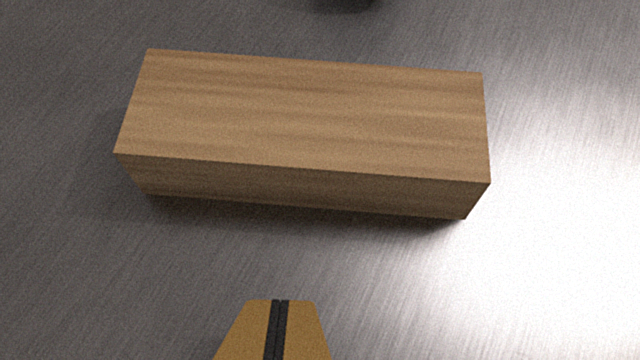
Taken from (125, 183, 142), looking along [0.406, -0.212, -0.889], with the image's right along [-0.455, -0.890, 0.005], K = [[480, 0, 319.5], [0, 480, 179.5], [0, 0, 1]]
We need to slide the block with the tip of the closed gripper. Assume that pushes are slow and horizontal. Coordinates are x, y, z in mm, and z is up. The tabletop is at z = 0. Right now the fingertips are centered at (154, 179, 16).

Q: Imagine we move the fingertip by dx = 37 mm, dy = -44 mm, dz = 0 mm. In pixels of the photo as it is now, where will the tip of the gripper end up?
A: (359, 135)

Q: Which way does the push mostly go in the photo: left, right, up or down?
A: up

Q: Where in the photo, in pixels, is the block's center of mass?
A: (307, 134)

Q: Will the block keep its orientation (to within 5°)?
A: No.
